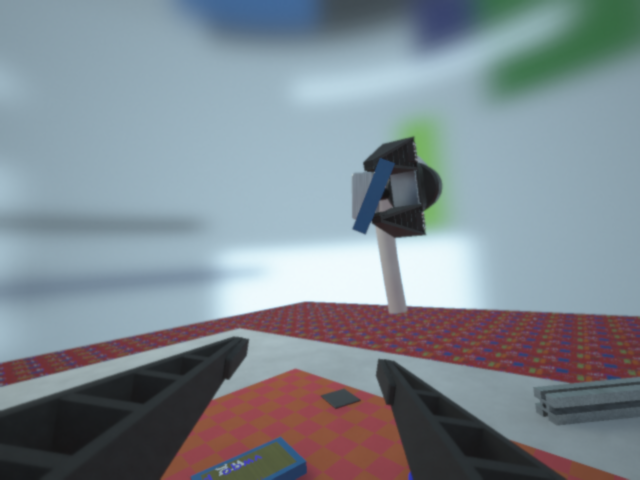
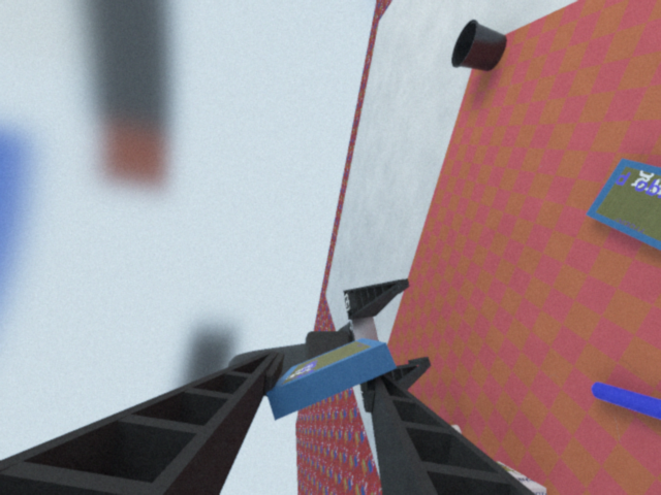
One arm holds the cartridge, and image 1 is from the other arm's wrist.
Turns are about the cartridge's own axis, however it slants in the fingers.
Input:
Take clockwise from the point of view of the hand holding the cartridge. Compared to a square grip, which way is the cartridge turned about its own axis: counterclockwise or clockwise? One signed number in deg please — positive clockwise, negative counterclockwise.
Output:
-30
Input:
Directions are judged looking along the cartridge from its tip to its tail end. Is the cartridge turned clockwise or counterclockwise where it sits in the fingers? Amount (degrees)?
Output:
30 degrees clockwise
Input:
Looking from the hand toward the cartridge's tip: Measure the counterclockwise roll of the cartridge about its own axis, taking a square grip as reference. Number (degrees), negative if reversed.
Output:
+30
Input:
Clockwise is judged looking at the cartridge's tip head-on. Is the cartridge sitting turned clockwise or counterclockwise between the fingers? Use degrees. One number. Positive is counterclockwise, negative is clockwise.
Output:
-30
